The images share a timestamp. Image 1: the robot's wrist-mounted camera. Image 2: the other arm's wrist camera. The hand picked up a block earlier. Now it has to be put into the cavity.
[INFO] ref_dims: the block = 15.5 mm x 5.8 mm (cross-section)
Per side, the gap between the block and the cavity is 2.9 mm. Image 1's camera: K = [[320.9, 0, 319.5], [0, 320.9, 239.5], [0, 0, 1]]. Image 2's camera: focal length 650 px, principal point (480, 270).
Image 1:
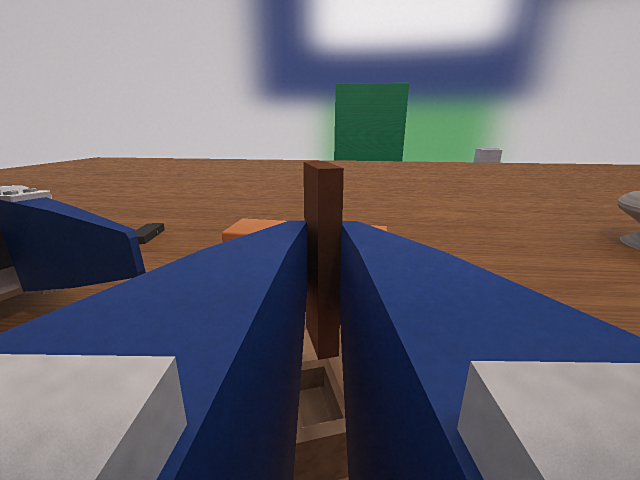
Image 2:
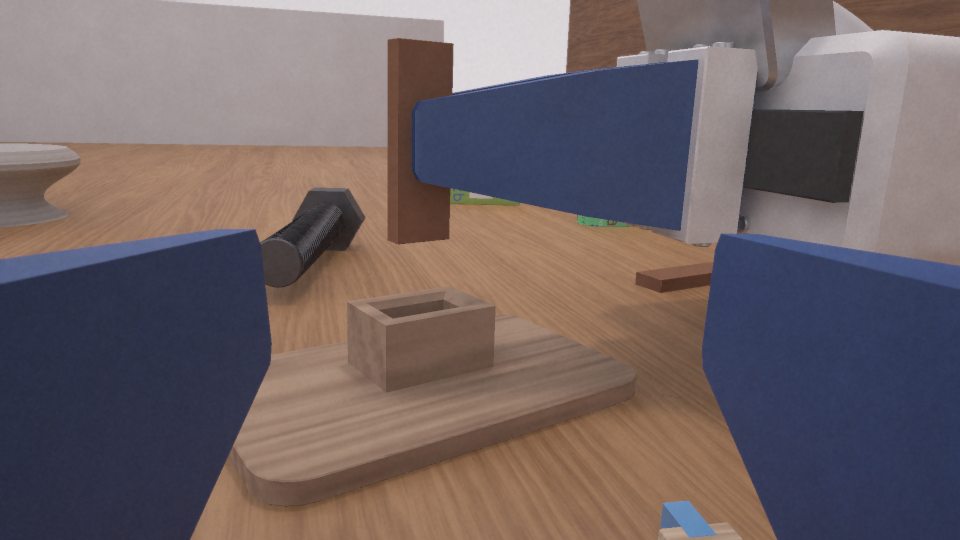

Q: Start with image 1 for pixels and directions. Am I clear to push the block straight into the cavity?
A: Yes. It's lined up and straight, so slide it straight in.

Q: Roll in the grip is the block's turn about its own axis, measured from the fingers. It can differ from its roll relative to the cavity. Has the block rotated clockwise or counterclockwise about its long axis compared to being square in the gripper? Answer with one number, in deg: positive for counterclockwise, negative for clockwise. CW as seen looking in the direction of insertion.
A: 15
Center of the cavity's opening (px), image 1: (315, 388)
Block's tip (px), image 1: (321, 340)
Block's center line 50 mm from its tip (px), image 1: (321, 164)
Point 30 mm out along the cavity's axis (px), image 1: (315, 302)
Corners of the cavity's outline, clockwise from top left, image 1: (290, 367), (324, 361), (344, 413), (303, 421)
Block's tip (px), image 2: (418, 239)
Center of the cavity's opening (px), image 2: (421, 303)
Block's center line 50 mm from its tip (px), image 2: (420, 41)
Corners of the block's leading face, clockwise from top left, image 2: (387, 240), (438, 235), (449, 239), (397, 244)
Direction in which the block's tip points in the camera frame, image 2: [-0.03, 0.97, 0.24]
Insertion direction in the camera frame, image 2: [-0.03, 0.97, 0.24]
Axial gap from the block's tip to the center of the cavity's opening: 17.2 mm
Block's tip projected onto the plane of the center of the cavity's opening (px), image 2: (418, 301)
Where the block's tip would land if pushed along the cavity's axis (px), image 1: (320, 387)

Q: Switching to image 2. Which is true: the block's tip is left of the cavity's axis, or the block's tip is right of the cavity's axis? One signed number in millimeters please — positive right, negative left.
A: -0.8

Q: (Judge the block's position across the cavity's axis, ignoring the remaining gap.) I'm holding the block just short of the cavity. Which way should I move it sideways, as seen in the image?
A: Right.
